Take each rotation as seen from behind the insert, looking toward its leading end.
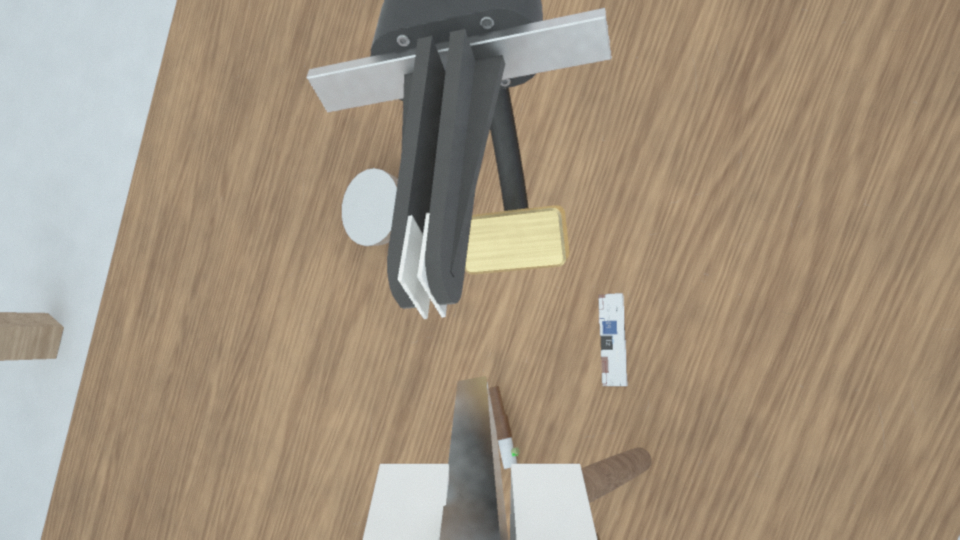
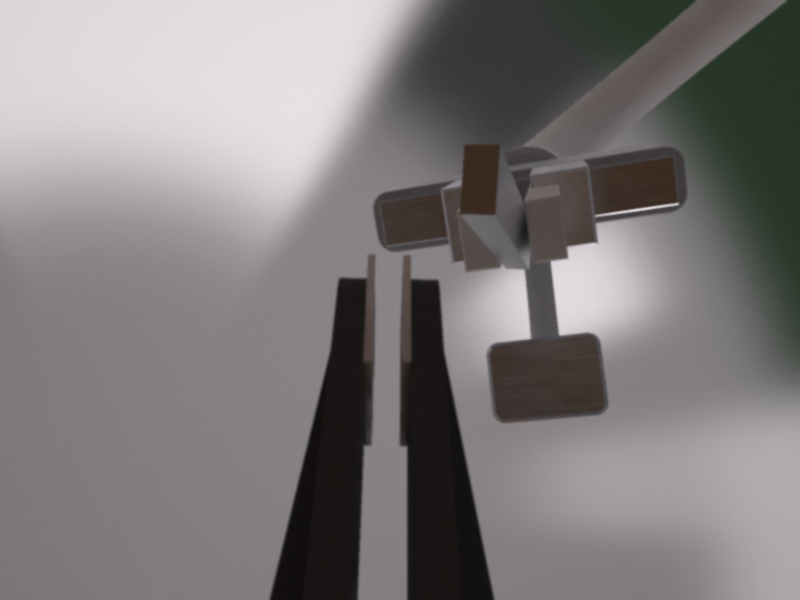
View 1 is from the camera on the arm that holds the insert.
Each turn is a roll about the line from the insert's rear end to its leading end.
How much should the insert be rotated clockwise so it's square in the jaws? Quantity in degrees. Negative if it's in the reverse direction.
+10.3
